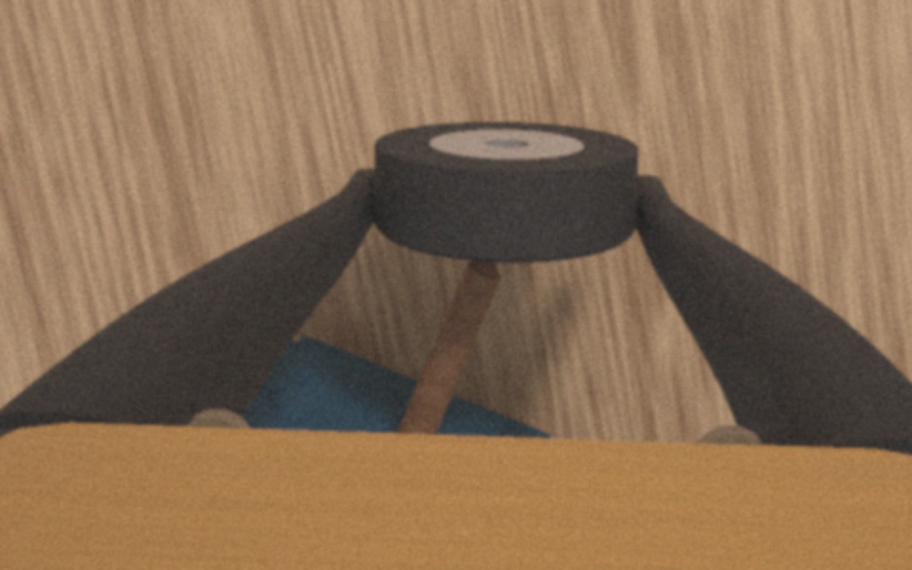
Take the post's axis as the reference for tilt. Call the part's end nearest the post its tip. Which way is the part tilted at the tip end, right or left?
Right
